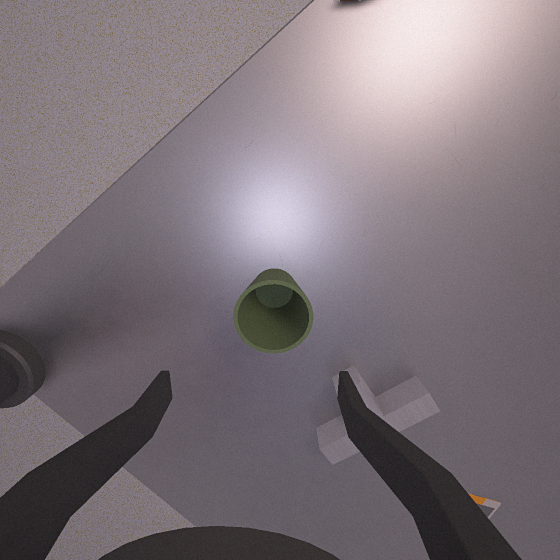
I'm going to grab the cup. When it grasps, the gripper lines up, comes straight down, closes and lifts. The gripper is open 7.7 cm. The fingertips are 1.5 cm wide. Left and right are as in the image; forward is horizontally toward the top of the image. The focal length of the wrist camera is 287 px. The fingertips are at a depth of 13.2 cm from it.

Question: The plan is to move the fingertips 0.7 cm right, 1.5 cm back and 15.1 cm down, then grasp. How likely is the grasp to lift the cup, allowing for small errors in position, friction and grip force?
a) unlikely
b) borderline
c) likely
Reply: c

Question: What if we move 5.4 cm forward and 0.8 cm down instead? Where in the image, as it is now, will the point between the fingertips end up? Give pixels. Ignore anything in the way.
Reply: [253, 266]

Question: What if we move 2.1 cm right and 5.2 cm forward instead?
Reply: [303, 277]

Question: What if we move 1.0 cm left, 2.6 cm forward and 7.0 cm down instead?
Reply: [246, 285]

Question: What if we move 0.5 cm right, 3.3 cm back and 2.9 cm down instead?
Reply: [268, 400]

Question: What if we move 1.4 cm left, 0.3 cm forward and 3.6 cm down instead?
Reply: [235, 340]

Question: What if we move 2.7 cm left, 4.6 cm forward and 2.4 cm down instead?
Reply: [201, 275]
